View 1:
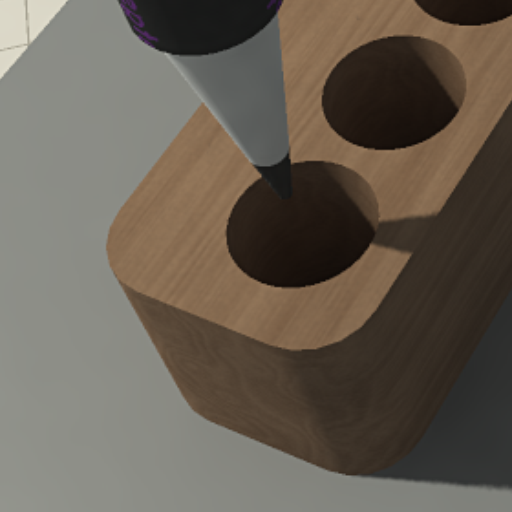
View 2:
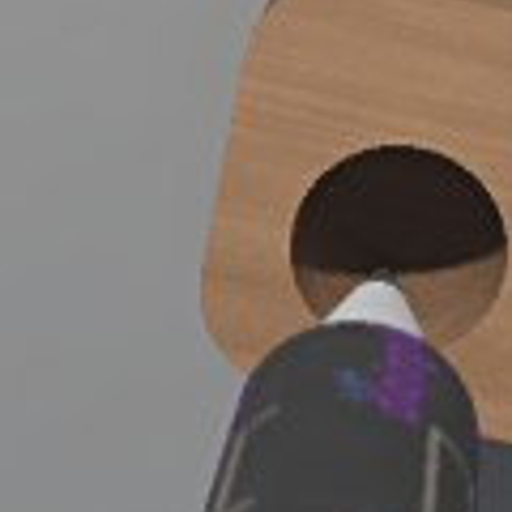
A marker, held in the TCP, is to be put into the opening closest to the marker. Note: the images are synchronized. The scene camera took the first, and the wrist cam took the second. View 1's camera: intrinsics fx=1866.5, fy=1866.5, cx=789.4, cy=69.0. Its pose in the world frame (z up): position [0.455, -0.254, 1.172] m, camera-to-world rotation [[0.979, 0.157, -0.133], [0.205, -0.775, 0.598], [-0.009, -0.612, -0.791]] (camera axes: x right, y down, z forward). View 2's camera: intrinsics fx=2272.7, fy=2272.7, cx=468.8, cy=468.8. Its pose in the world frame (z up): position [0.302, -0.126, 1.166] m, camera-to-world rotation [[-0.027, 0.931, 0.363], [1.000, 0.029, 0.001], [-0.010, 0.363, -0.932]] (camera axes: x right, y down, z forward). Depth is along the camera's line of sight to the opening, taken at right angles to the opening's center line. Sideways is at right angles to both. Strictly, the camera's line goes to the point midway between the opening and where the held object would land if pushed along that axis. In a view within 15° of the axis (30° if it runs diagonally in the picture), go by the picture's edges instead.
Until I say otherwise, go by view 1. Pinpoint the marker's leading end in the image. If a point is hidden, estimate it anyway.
(285, 194)

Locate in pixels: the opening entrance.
(302, 222)

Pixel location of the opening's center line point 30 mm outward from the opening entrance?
(250, 89)

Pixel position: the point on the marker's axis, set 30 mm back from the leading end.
(229, 53)

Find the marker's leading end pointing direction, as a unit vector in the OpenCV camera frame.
[0.01, 0.61, 0.79]

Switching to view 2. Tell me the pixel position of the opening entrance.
(398, 252)

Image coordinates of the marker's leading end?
(382, 277)

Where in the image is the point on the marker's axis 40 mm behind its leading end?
(357, 432)

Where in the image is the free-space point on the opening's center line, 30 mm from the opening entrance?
(384, 352)

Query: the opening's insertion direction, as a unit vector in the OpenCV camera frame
[0.01, -0.36, 0.93]

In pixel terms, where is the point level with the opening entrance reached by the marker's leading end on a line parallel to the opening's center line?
(386, 251)

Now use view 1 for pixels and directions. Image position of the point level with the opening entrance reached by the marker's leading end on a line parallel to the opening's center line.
(299, 229)

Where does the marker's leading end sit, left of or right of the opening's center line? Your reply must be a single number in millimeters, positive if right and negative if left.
-0.7

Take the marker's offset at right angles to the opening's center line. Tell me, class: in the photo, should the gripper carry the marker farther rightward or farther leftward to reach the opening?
It should carry it farther rightward.
